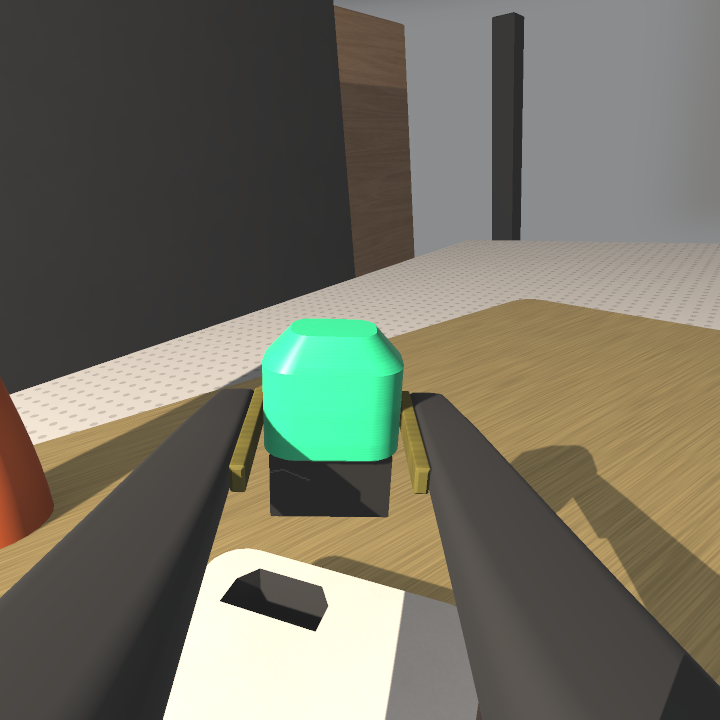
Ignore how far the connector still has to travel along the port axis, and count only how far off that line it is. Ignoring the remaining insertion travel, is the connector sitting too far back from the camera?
No.

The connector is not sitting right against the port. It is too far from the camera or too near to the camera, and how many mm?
Too near to the camera, by 3.9 mm.

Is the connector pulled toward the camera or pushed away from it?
pulled

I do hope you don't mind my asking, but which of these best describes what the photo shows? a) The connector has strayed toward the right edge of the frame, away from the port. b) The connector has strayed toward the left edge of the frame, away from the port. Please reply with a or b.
a

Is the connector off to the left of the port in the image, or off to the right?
It's off to the right.

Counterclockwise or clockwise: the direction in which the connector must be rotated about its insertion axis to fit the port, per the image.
clockwise

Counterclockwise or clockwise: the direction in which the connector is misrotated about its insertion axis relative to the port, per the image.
counterclockwise
